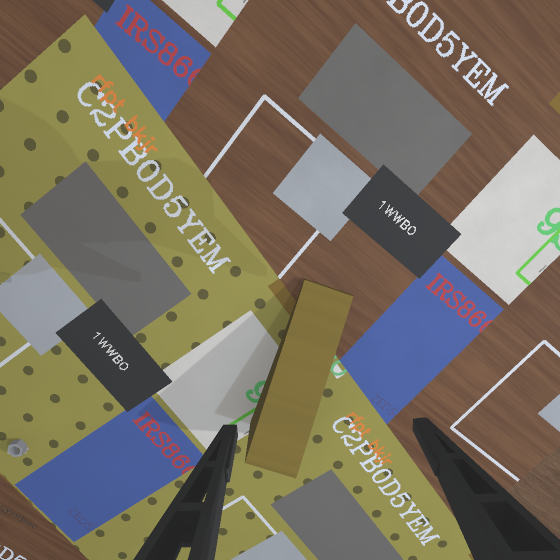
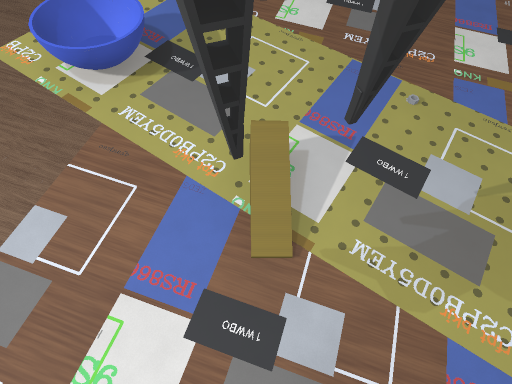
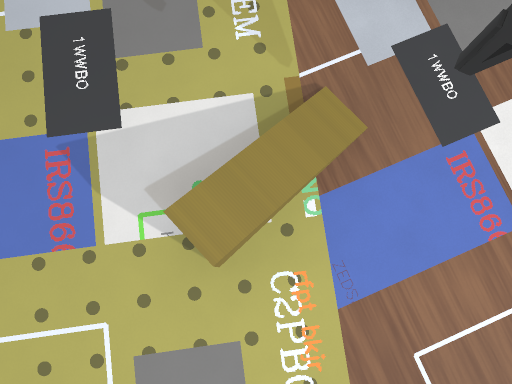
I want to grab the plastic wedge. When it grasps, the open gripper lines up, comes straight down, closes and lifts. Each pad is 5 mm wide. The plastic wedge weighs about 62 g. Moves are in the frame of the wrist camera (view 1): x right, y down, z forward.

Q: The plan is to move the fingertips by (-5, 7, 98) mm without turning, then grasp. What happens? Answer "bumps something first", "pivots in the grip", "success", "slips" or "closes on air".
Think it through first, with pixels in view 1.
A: Open fingertips: (246, 380) and (349, 376)
Their height above the table: 15 mm
Way in: clear.
The fingers overlap it by 10 mm from their tips.
Width at the pads: 34 mm
Once gripped, the pads press on it about 20° from head-on.
Weight: about 62 g
Center of mass: (291, 392), 11 mm horizontally from the middle of where it's gripped
The pads can hold that.
Answer: success
